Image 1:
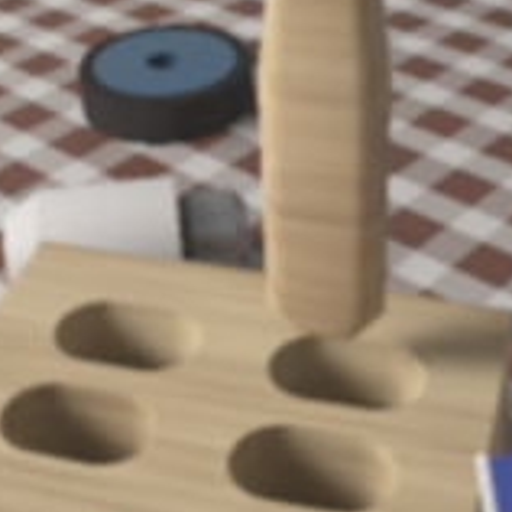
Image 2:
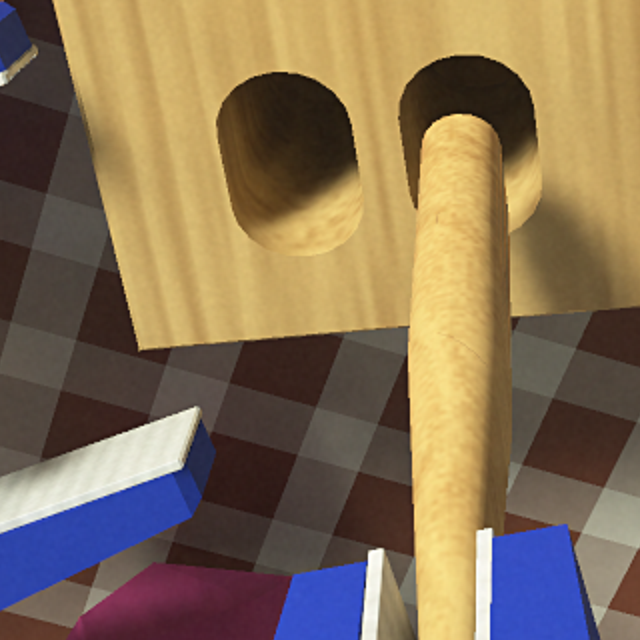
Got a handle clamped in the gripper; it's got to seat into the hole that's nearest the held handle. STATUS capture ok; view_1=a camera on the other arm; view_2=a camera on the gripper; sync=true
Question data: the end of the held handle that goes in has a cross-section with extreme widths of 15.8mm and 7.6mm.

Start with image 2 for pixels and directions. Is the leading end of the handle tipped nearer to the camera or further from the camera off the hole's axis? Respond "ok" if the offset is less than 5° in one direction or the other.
ok

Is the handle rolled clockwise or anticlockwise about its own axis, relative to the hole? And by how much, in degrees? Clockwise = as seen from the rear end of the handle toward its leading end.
0°

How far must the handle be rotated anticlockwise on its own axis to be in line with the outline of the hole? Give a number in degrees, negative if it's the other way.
0

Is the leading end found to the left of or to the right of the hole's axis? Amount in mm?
0 mm

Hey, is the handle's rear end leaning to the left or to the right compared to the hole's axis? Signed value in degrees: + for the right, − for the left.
0

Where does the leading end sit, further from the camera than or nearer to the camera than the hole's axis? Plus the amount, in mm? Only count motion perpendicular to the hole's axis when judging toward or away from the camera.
nearer, 3 mm

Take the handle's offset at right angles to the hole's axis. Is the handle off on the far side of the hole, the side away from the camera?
No
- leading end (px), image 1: (326, 325)
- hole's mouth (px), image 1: (346, 371)
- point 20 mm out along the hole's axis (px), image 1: (347, 253)
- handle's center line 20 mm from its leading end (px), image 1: (326, 200)
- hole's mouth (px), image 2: (471, 150)
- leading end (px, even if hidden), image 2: (466, 164)
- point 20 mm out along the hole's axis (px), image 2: (468, 256)
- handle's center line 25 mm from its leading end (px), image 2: (462, 309)
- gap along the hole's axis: 8 mm
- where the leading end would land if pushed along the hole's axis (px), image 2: (467, 127)
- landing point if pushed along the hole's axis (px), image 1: (326, 368)
